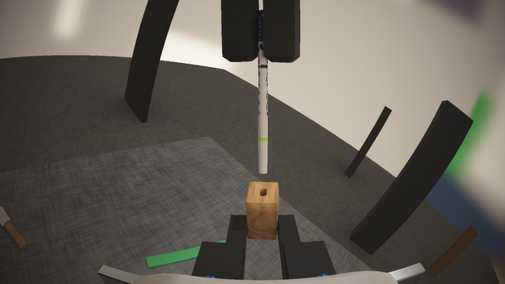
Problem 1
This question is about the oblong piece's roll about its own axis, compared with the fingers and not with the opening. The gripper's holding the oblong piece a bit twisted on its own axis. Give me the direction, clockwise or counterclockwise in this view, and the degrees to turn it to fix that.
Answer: Clockwise, 21.9°

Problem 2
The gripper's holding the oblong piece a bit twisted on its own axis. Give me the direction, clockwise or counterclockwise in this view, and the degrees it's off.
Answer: Counterclockwise, 21.9°

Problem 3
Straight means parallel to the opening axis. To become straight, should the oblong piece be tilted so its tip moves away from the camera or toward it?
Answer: It should be tilted so its tip moves away from the camera.

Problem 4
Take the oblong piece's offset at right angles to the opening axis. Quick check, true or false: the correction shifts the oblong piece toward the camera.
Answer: False

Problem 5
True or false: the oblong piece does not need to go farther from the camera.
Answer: False
